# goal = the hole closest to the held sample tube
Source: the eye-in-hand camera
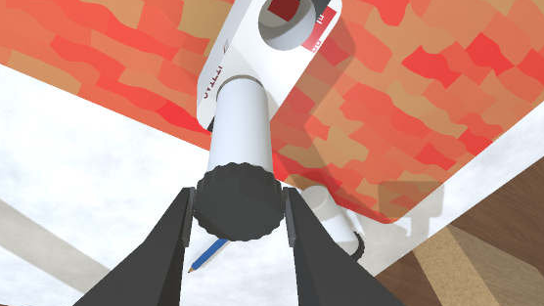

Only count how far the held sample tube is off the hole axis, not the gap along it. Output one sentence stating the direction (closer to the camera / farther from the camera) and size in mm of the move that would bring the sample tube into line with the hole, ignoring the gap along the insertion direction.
Move it 1.9 mm farther from the camera.
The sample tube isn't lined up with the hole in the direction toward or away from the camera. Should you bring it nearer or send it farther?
Farther
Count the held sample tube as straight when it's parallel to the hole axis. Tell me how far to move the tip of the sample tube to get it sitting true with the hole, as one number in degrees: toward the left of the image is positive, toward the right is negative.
5.4°
